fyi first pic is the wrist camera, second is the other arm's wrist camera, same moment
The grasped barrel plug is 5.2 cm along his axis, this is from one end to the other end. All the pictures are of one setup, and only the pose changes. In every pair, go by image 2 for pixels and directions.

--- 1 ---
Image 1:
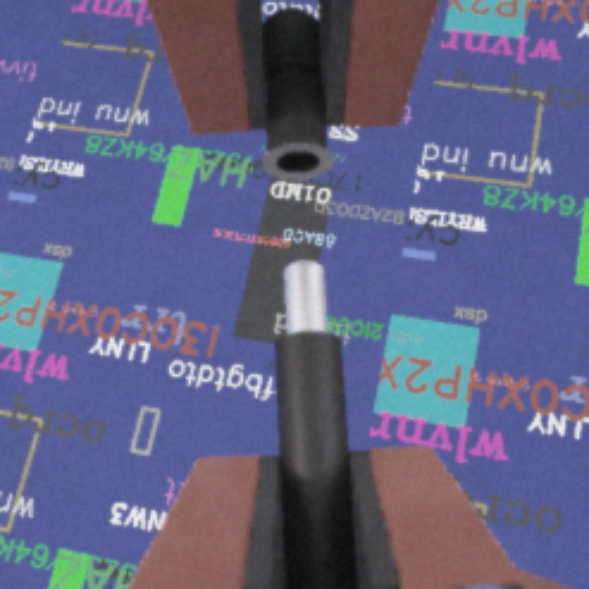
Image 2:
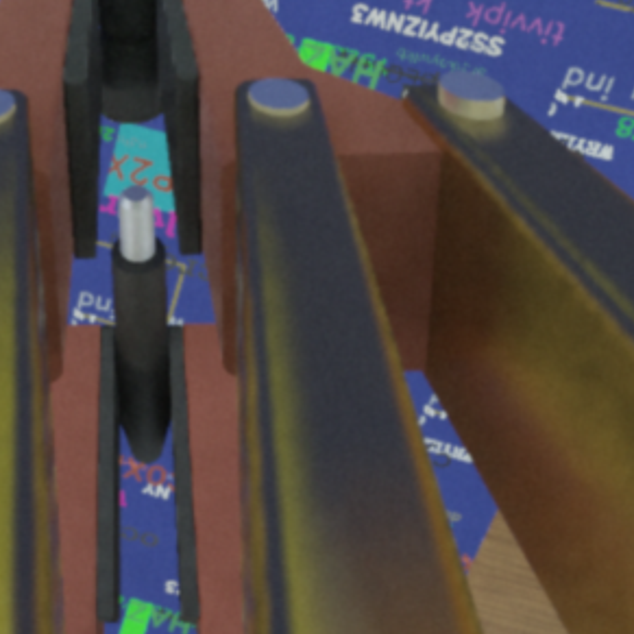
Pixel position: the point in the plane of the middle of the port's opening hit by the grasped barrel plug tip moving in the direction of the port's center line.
[131, 103]

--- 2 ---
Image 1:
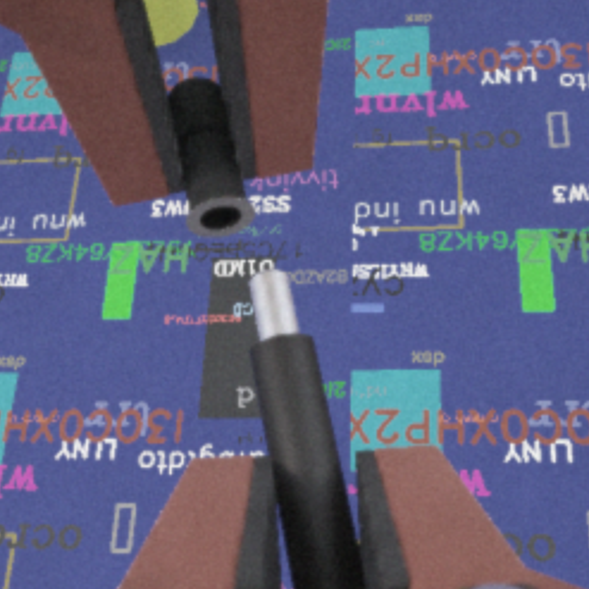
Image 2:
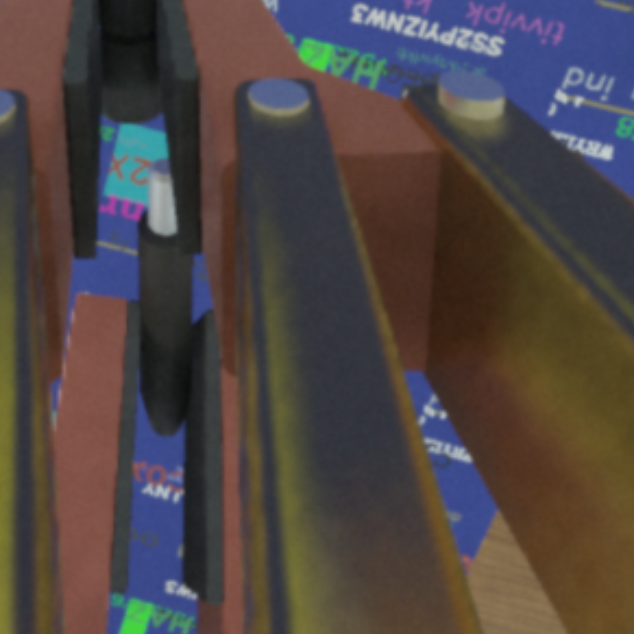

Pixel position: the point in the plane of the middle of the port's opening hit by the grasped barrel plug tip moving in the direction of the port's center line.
[163, 103]
